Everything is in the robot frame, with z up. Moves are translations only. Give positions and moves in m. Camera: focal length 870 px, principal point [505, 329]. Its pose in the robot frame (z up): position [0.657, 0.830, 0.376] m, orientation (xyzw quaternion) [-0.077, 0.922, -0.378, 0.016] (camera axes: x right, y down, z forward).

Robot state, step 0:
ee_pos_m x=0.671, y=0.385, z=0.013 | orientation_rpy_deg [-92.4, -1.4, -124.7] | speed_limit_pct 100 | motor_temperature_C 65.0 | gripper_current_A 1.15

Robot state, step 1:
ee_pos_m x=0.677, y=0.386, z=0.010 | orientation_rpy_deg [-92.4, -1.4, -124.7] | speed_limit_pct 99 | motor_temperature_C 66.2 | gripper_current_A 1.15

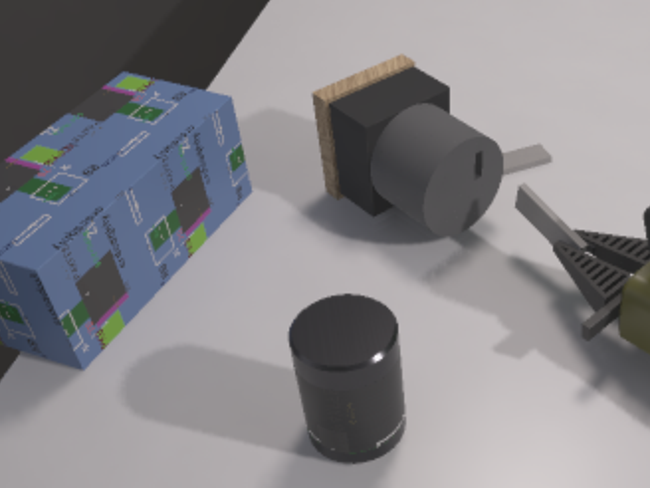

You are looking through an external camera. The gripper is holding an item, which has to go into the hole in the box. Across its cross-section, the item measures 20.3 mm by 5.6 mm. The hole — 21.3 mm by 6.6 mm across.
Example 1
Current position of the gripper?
x=0.677, y=0.386, z=0.010
